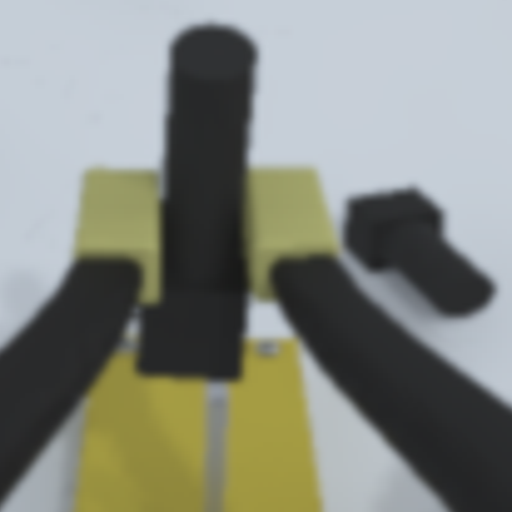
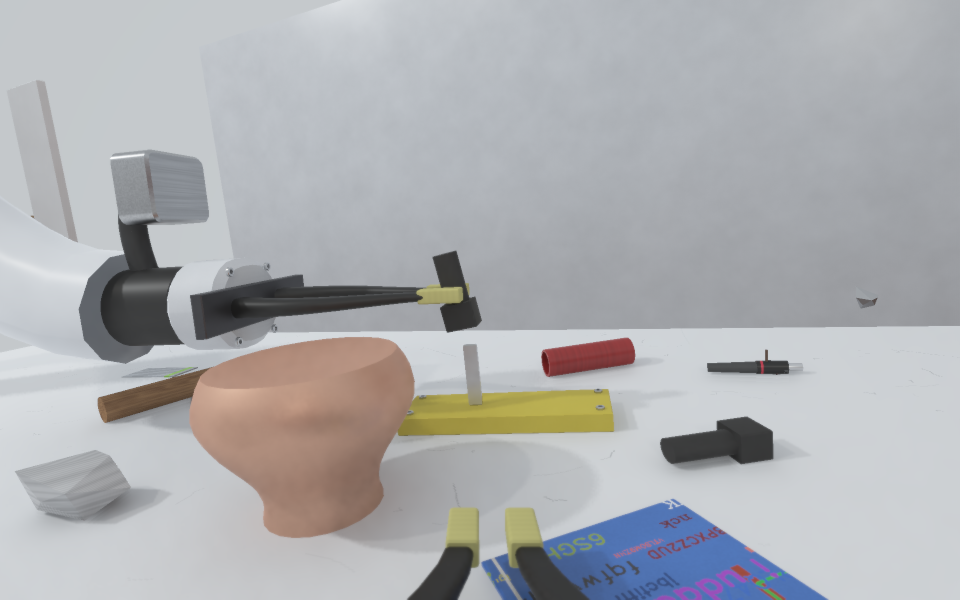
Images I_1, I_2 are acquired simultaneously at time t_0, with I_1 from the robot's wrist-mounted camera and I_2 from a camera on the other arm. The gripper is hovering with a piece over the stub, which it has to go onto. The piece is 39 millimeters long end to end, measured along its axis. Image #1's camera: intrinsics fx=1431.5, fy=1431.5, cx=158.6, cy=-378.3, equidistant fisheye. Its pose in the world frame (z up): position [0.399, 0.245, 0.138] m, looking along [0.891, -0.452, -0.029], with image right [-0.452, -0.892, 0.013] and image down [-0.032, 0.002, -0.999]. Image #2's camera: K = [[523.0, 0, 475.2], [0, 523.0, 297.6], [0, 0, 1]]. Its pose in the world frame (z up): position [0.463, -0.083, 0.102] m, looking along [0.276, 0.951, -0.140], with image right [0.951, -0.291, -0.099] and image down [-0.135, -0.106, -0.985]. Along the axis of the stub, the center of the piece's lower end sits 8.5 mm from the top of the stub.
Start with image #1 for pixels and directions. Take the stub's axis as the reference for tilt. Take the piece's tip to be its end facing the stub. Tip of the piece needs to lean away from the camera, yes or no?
No
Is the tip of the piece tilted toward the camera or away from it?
away
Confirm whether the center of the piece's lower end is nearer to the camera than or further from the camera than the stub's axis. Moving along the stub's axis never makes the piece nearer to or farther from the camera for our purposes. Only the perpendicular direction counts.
nearer
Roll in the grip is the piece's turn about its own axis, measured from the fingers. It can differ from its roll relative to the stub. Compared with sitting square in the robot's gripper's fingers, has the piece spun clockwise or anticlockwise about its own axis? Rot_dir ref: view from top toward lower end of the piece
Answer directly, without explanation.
clockwise
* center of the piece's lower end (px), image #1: (191, 336)
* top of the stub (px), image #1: (217, 385)
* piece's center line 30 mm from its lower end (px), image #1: (208, 123)
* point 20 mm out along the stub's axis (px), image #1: (222, 242)
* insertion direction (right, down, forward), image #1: [-0.01, 1.00, 0.03]
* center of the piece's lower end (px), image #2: (464, 326)
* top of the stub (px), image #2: (469, 344)
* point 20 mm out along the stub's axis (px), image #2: (465, 305)
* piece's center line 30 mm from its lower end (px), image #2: (449, 270)
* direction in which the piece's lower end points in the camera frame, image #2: [0.26, 0.95, 0.14]
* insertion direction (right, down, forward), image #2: [0.10, 0.99, 0.14]
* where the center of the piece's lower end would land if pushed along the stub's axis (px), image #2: (466, 343)
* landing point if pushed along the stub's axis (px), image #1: (190, 395)
